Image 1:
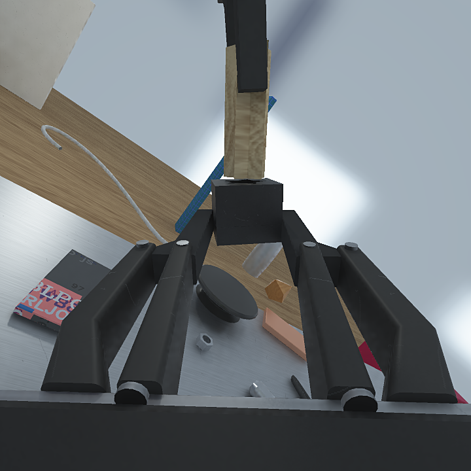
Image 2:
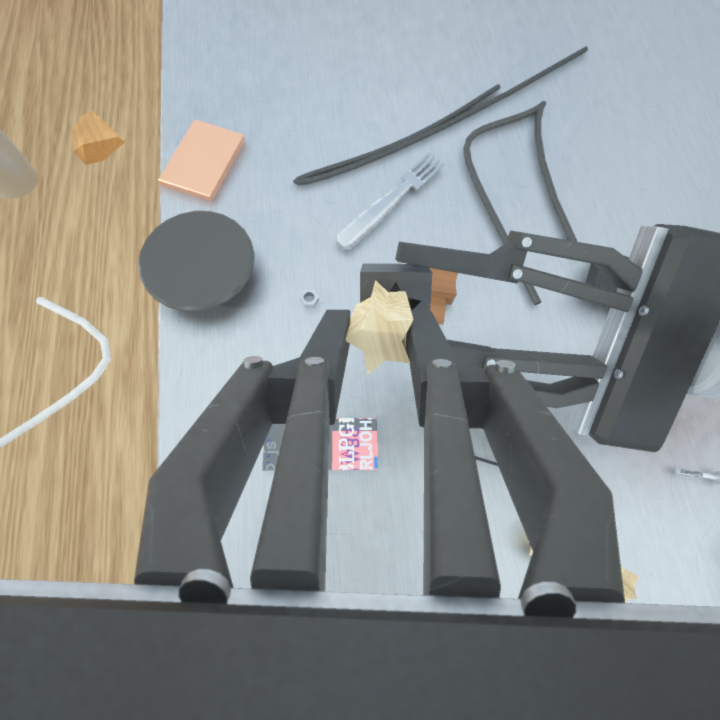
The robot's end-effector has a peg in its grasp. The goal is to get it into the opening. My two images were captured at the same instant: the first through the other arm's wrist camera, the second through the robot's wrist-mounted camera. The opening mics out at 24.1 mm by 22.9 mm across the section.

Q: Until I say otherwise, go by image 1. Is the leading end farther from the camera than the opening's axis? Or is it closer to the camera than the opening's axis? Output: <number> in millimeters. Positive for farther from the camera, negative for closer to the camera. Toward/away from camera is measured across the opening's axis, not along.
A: 5.9
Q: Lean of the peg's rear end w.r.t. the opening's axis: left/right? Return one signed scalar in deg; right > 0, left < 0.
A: 2
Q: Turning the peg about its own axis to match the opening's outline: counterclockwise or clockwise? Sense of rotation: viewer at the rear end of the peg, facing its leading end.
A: Clockwise
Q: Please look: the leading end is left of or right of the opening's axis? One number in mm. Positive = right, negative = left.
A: 0.5
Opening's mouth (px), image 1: (244, 181)
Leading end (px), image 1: (245, 177)
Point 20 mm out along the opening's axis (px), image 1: (244, 142)
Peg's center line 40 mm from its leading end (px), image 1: (248, 98)
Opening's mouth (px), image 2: (395, 308)
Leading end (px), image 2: (382, 306)
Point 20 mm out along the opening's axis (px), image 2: (396, 319)
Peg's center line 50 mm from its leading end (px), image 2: (381, 330)
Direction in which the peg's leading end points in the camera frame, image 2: [0.06, -0.29, 0.96]
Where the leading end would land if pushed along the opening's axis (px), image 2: (382, 305)
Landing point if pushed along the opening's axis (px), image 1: (245, 180)
